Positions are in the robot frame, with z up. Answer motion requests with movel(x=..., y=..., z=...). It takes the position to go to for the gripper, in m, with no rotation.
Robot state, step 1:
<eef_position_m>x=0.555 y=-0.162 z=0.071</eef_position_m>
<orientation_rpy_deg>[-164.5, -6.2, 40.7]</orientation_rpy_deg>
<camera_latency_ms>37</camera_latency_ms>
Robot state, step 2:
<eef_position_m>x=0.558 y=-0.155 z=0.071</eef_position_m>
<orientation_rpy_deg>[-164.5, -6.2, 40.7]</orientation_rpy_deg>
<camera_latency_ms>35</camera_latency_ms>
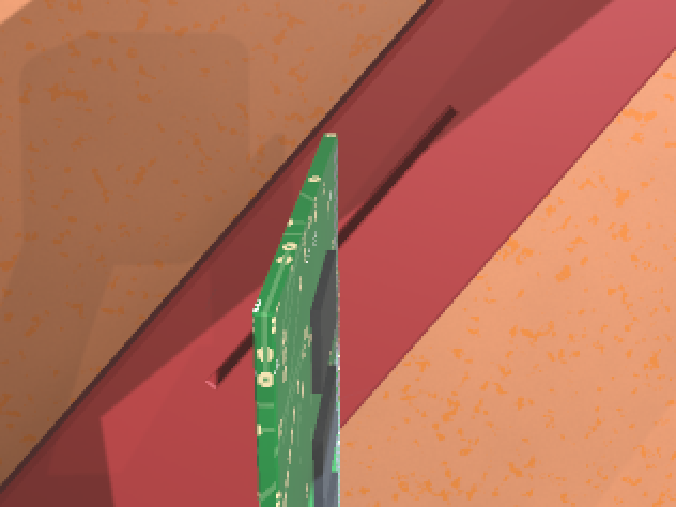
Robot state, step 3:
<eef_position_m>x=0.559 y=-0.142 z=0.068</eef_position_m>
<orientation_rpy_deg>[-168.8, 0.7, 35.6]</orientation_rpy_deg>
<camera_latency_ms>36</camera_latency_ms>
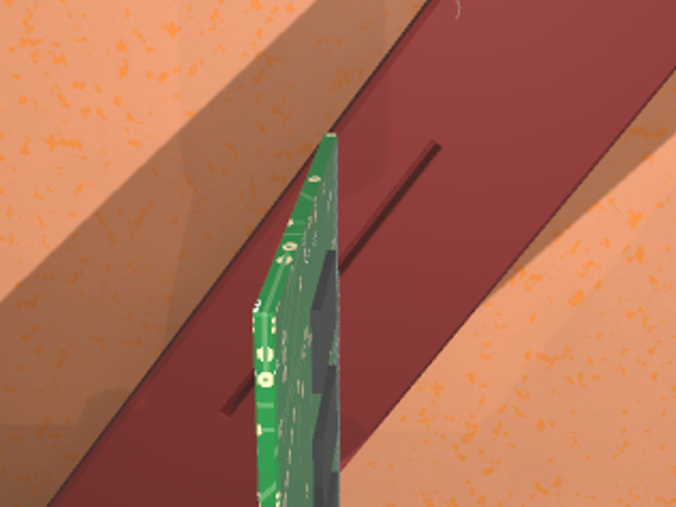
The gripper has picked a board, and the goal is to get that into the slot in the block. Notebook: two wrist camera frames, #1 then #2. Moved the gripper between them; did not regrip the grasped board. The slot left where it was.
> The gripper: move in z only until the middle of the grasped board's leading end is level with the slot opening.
movel(x=0.559, y=-0.142, z=0.036)
